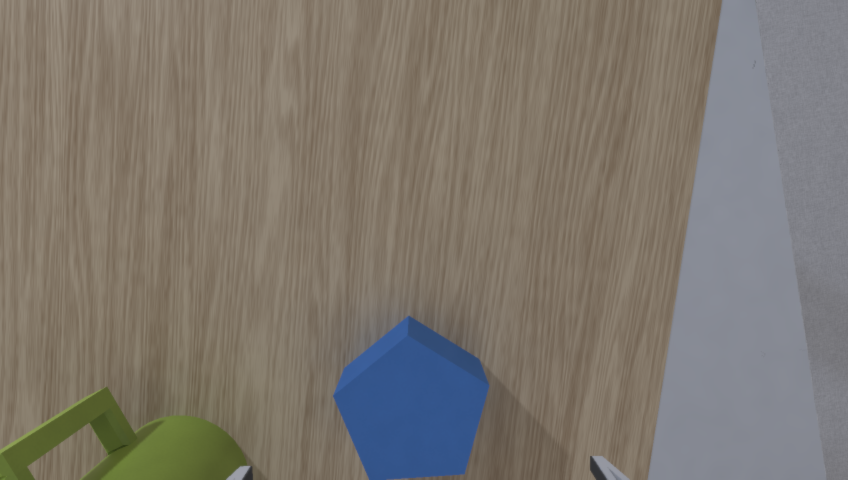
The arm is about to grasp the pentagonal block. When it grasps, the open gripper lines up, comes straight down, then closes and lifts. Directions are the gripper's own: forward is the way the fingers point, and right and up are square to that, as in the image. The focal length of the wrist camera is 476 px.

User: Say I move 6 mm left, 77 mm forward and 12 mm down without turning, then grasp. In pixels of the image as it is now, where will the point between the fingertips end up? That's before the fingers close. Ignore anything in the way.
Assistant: (407, 398)

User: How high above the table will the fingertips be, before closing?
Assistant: 16 mm

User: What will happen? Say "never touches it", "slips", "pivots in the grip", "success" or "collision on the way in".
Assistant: success
